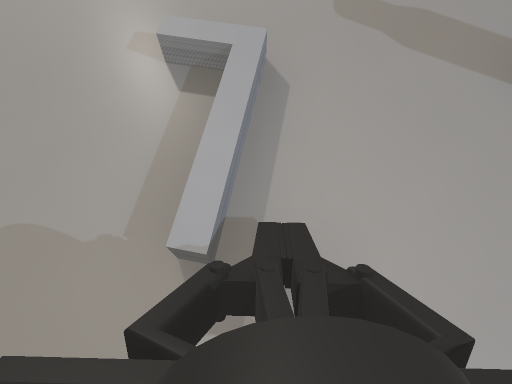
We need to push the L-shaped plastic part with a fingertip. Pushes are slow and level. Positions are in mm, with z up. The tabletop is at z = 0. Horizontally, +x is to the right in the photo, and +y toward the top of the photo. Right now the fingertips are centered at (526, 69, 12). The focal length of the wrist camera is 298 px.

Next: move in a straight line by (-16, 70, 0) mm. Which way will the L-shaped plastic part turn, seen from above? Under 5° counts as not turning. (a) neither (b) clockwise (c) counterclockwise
a
